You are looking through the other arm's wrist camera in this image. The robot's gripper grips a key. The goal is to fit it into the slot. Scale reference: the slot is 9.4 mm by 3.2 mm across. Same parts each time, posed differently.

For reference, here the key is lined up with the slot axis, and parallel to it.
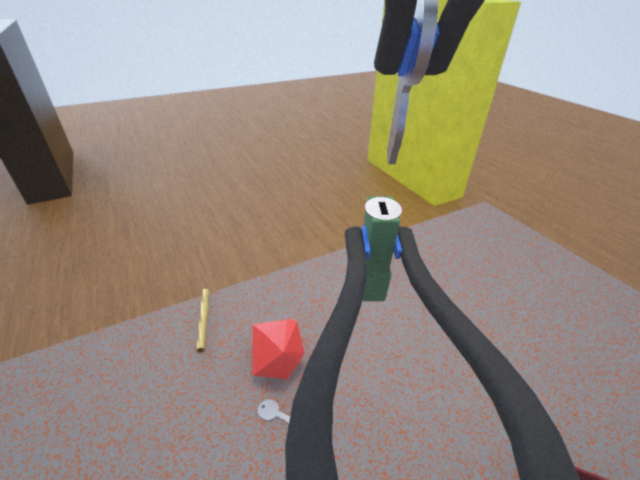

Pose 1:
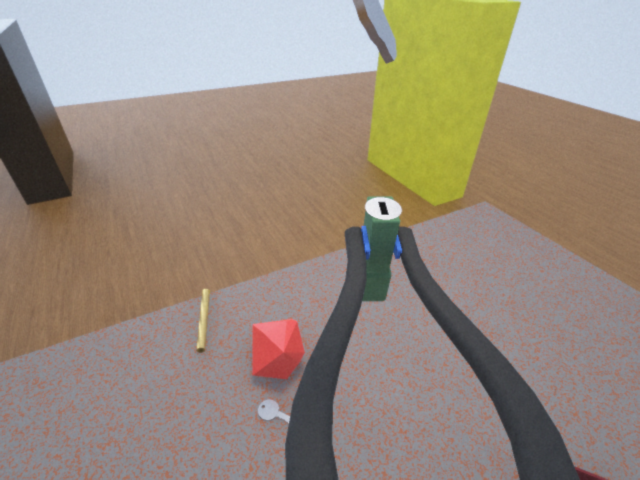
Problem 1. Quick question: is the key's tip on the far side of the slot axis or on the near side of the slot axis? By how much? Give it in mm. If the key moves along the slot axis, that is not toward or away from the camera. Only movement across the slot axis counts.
8.0 mm to the near side

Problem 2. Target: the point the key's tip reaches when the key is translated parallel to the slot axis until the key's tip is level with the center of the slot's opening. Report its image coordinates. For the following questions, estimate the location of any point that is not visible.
(368, 218)

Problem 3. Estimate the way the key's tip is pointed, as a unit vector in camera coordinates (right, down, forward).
[0.53, 0.60, 0.60]
